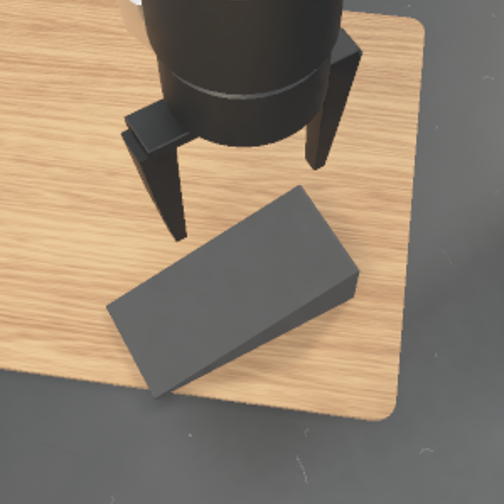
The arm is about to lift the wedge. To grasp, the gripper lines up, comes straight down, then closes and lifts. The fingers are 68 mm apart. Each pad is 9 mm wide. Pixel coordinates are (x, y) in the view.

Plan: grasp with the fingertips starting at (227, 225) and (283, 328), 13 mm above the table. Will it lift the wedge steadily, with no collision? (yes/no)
yes
